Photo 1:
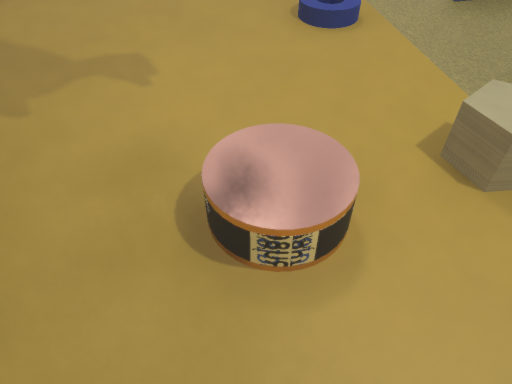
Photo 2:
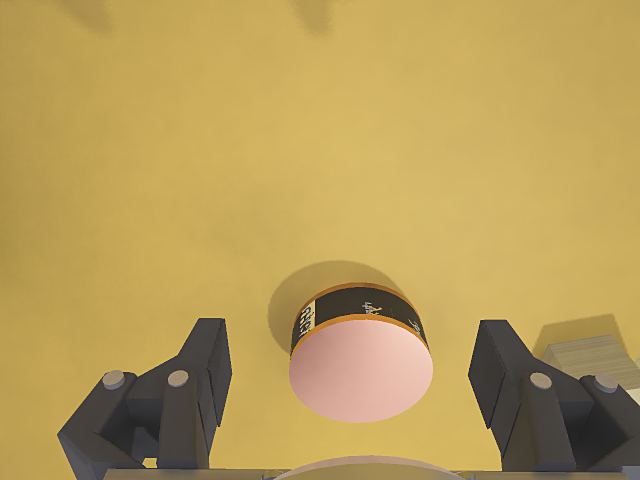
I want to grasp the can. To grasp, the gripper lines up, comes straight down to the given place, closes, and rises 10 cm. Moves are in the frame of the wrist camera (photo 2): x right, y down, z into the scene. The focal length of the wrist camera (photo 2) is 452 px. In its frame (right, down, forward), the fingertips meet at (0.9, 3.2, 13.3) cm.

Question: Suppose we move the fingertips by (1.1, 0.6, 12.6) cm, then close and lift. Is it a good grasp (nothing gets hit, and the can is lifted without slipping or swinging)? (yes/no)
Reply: no
